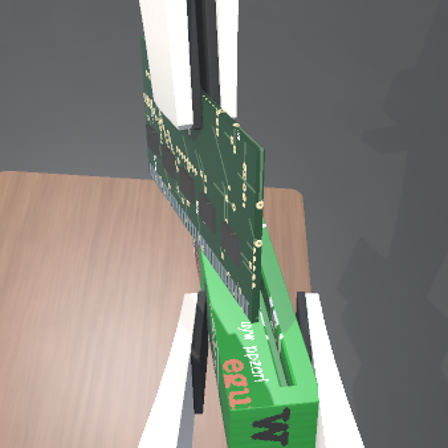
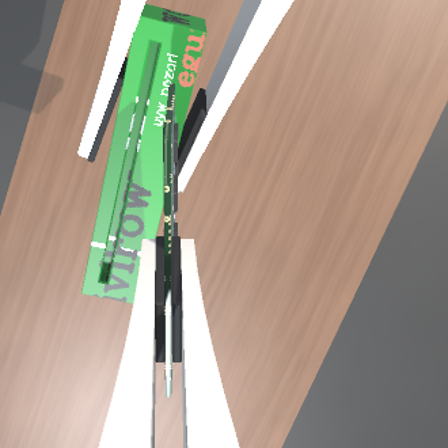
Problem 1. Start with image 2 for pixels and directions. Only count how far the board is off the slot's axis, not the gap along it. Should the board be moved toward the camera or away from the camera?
toward the camera
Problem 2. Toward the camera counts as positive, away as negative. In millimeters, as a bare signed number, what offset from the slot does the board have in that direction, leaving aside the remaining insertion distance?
-6
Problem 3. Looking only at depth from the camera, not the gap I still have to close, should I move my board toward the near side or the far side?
Toward the near side.
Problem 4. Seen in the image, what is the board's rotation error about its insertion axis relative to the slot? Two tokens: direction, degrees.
anticlockwise 13
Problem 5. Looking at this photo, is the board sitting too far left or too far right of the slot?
It's sitting too far right.
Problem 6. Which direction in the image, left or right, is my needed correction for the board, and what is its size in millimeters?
Left, 14 mm
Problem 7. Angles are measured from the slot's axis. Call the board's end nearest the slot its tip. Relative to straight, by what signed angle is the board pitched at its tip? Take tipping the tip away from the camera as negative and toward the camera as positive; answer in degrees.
+2°
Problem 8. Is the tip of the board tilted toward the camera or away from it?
toward
